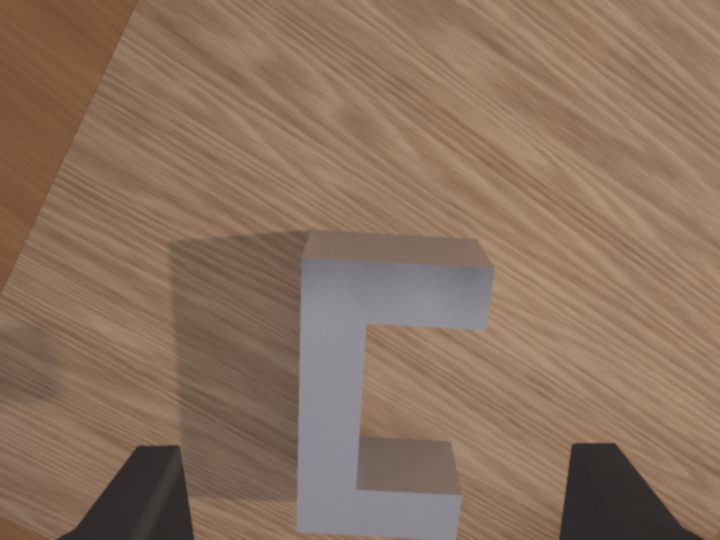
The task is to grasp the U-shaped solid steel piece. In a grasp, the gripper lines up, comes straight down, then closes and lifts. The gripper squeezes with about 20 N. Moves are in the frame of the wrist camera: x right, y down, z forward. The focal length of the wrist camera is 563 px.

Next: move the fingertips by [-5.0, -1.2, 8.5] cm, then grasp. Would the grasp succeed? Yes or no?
No
